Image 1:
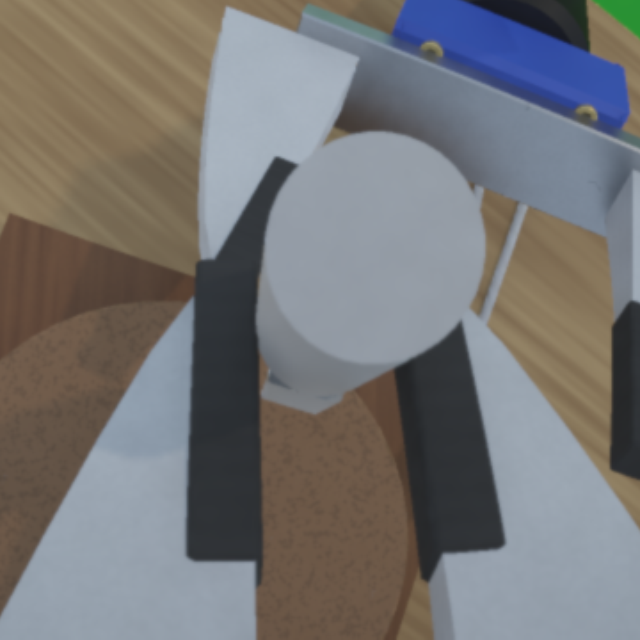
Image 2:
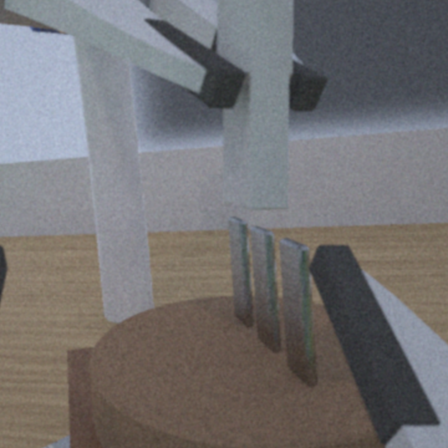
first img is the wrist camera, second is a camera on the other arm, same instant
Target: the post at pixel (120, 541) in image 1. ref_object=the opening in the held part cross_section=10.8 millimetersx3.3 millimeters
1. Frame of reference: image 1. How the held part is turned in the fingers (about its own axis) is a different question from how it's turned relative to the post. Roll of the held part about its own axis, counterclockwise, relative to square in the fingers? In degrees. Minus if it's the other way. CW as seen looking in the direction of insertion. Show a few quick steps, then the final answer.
Across its leading end, its midline runs from (277, 341) to (334, 359)
Square in the fingers, that would run from (276, 350) to (335, 350)
So it's rolled about 18° clockwise
Final answer: -18
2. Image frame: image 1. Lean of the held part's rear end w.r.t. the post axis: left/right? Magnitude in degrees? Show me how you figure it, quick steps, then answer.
Leading end at (306, 350)
50 mm back along its center line: (360, 269)
If it were straight, that would be at (415, 276)
The difference has a component of 54.0 px left
At about 13.53 px/mm, that's 54.0 / 13.53 = 4.0 mm
Its rear end leans asin(4.0 / 50) = 5° that way, so its leading end points right
Final answer: 5° left
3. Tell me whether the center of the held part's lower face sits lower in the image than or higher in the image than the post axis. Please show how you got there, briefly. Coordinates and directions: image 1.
Leading end at (306, 350), post at (120, 541)
Gap along the axis ≈ 11.7 mm
Pushed straight on, it lands at (292, 359)
Its miss has a component of 184.5 px up in the image
Scale that way ≈ 7.25 px/mm
Offset = 184.5 / 7.25 = 25.4 mm
Final answer: Higher
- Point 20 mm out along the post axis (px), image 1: (111, 560)
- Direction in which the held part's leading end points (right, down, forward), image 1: [0.00, 0.36, 0.93]
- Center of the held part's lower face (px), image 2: (253, 205)
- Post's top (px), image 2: (261, 228)
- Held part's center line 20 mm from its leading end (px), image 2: (253, 102)
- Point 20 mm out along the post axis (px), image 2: (256, 154)
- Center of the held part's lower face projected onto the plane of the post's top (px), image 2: (257, 263)
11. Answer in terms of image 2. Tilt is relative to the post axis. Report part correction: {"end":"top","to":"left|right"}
{"end":"top","to":"left"}
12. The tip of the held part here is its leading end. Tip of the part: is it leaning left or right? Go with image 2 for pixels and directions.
Left.
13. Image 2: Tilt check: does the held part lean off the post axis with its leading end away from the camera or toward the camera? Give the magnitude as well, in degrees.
2° toward
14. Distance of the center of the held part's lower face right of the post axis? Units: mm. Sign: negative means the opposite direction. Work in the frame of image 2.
-1.4
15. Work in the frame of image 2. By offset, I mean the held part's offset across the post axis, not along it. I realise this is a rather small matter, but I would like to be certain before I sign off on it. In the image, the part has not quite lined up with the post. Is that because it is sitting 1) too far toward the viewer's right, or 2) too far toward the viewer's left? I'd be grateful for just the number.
2
